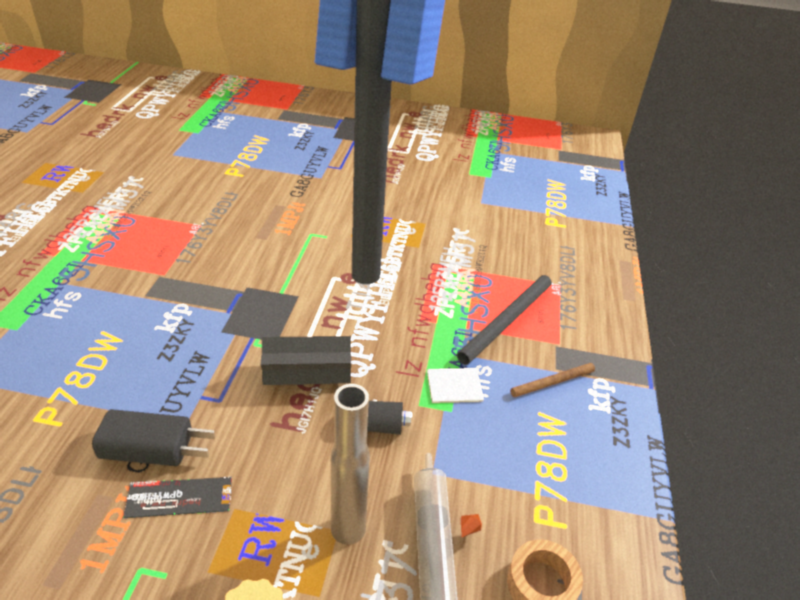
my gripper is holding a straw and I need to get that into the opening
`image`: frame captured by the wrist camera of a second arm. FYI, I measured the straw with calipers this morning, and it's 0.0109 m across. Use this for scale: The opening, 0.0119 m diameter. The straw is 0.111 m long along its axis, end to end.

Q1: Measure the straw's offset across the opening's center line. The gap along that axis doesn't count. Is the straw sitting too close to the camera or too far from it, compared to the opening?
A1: Too far
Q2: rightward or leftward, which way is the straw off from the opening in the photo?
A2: rightward
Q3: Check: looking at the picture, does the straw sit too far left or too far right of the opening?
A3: Too far right
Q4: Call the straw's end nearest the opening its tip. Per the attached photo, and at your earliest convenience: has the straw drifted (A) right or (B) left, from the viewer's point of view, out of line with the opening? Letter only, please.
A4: A
